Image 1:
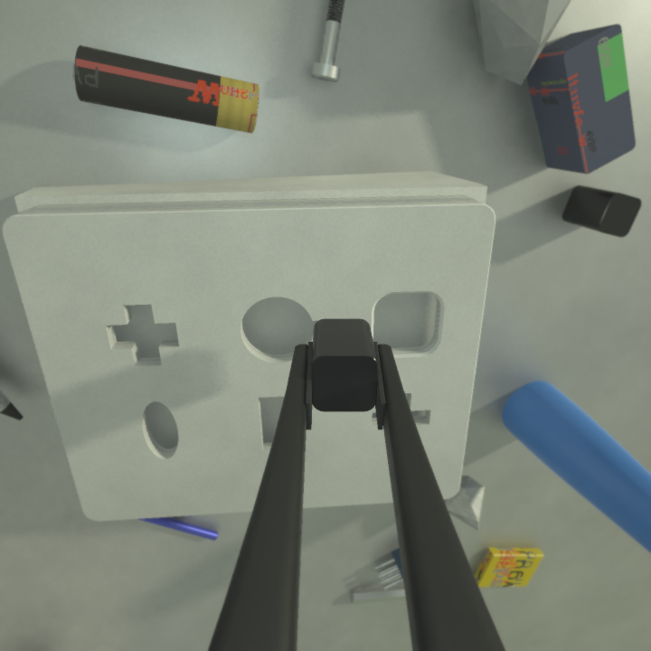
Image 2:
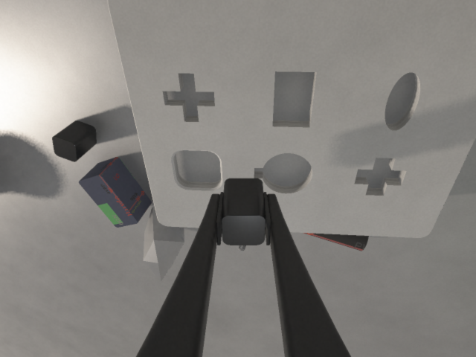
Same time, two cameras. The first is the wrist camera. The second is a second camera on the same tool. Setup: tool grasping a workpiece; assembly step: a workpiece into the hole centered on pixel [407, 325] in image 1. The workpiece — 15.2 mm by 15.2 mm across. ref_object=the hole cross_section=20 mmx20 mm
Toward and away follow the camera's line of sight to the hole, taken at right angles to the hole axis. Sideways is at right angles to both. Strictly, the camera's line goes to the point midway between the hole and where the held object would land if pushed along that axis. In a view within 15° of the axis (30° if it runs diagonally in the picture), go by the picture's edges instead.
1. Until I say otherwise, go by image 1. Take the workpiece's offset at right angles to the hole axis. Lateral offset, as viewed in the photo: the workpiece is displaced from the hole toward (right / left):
Left
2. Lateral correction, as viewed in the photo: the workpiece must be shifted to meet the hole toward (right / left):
Right
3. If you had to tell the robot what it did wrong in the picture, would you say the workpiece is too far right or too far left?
I'd say it's too far left.
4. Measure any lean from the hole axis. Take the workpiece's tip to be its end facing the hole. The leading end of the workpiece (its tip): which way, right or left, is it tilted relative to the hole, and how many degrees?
Right, 4°
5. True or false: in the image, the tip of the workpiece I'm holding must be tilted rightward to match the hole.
False
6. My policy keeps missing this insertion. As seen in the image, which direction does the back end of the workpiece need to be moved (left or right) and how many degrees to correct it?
Right, 4 degrees
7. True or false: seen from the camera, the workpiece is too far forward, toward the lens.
True
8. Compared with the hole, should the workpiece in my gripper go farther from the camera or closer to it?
It should go farther from the camera.
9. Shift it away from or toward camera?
Away
